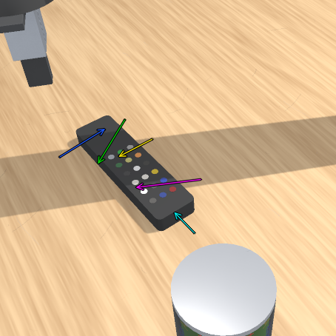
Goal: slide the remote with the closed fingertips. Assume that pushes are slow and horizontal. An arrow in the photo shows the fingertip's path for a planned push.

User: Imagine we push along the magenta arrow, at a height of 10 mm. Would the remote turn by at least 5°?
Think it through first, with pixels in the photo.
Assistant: The push goes from (200, 179) to (136, 187).
In the photo, it goes mostly left.
The center of mass is at (131, 168).
The push's line passes below the center of mass.
Pushing left, below the center of mass, turns it clockwise.
Answer: Yes.
